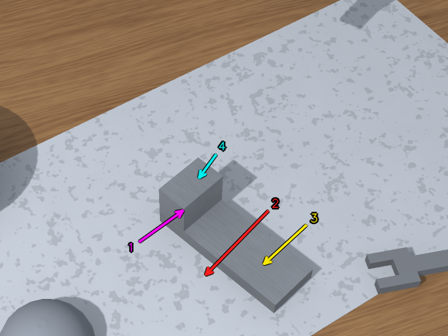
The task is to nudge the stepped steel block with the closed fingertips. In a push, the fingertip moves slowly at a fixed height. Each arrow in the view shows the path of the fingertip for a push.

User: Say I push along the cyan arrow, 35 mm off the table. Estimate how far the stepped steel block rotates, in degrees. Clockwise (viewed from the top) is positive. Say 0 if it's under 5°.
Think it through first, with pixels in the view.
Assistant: The push goes from (215, 155) to (199, 177).
In the view, it goes mostly down.
The center of mass is at (218, 226). Projected to the push's height, it's at (219, 211).
The push's line passes left of the center of mass.
Pushing down, left of the center of mass, turns it counterclockwise.
Answer: -11
